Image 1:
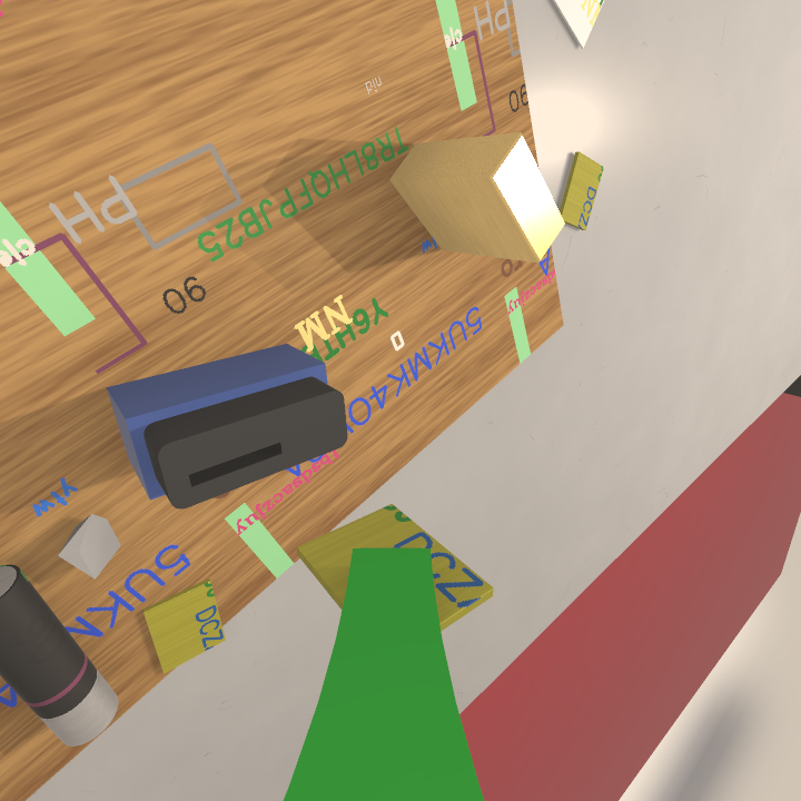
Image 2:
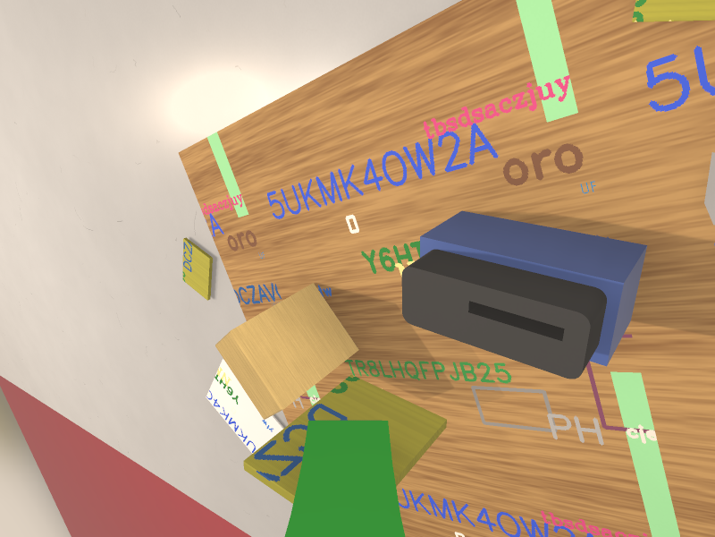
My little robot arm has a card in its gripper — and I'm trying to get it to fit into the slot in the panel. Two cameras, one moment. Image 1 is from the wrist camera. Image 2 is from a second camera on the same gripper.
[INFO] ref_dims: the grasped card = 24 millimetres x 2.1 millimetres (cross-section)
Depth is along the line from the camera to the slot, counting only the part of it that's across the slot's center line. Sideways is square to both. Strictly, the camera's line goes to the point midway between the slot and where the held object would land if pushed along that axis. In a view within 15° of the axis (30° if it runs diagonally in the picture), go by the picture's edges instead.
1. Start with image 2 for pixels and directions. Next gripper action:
Shift the card 6.8 mm right and 4.7 mm closer to the camera. Then push it straight in.
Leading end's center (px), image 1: (346, 527)
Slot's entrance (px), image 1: (238, 463)
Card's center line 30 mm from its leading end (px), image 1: (437, 617)
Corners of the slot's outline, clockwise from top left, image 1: (188, 475), (280, 442), (282, 453), (191, 487)
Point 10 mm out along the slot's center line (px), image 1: (252, 479)
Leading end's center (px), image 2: (396, 399)
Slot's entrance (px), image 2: (513, 320)
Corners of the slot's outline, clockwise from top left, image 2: (469, 300), (564, 328), (562, 341), (468, 312)
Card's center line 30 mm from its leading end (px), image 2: (299, 491)
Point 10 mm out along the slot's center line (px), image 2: (497, 337)
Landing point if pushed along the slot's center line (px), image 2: (484, 312)
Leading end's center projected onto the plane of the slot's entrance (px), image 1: (266, 451)
